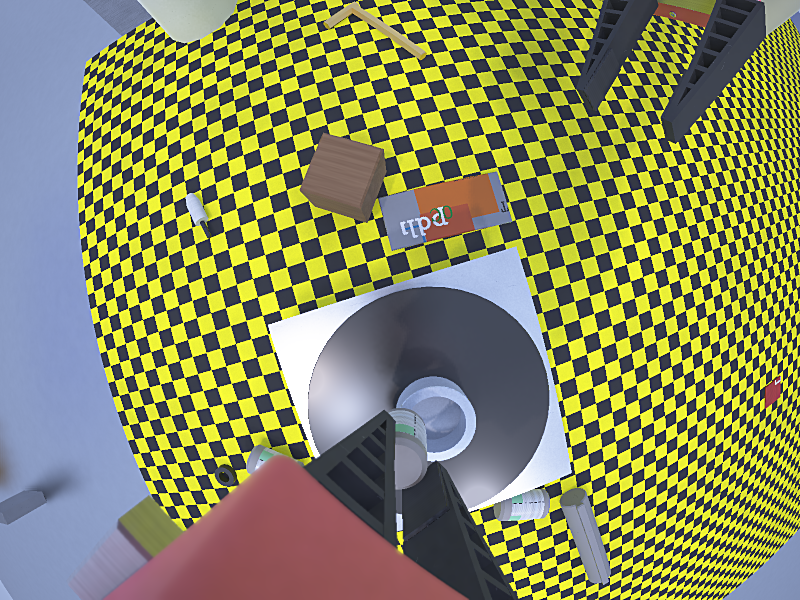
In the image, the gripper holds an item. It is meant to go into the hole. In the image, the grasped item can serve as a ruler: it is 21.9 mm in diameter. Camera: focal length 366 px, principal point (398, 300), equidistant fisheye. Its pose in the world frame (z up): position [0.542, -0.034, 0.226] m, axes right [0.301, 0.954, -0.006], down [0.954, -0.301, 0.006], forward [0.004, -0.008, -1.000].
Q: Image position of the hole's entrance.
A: (436, 425)

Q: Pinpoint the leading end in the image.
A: (401, 429)

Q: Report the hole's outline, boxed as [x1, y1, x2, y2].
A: [405, 396, 466, 452]

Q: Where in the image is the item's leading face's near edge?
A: (398, 410)

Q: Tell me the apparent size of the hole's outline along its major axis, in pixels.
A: 61 px

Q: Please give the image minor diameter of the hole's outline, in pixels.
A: 55 px

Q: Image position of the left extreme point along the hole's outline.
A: (405, 429)

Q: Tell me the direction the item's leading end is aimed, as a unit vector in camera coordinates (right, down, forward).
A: [0.05, -0.04, 1.00]

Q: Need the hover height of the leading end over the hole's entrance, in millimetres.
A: 2.2 mm

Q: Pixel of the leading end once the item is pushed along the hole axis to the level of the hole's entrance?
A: (401, 427)

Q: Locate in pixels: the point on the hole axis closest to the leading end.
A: (436, 427)

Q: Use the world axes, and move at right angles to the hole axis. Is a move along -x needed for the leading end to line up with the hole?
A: no

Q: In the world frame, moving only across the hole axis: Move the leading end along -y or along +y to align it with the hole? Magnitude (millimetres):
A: +y, 15.3 mm

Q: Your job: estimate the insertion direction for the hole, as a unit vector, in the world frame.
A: [0.00, 0.00, -1.00]

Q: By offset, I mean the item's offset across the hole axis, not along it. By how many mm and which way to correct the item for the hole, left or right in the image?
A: 15.7 mm right

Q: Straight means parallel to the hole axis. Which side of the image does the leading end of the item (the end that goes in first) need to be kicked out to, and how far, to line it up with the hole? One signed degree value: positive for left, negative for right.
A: 3°

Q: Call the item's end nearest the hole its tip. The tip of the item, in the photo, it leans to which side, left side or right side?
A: right

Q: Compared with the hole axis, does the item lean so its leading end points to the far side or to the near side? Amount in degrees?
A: near side, 2 deg

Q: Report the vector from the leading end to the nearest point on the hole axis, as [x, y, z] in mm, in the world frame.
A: [3.9, 15.3, 0.0]
